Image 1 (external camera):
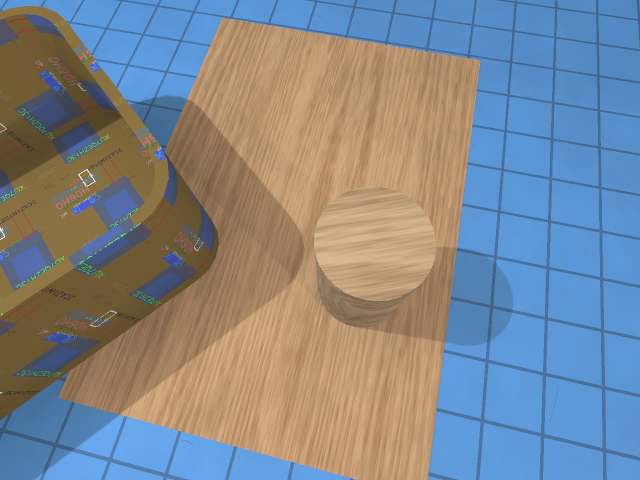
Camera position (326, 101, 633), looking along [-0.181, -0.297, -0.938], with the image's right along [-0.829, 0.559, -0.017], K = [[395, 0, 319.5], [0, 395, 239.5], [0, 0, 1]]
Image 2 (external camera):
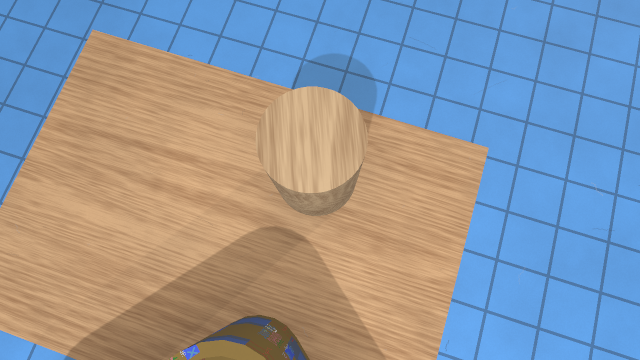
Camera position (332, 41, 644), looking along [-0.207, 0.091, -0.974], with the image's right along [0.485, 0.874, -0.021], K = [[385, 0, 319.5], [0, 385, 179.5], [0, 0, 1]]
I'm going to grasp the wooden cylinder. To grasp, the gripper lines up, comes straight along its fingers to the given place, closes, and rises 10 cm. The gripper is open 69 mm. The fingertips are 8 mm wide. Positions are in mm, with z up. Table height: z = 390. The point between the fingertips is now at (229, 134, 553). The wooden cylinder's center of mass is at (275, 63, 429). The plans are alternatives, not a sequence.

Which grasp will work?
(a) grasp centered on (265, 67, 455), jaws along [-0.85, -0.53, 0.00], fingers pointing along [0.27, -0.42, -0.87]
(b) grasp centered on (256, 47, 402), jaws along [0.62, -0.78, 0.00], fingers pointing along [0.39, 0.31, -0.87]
(a)

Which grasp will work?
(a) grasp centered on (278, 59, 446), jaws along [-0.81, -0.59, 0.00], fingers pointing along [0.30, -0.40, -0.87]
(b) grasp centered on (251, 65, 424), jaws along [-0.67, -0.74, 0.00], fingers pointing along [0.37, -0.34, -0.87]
(a)

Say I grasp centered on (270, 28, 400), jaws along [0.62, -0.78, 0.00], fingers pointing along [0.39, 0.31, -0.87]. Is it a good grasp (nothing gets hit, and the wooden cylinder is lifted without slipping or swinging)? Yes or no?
No
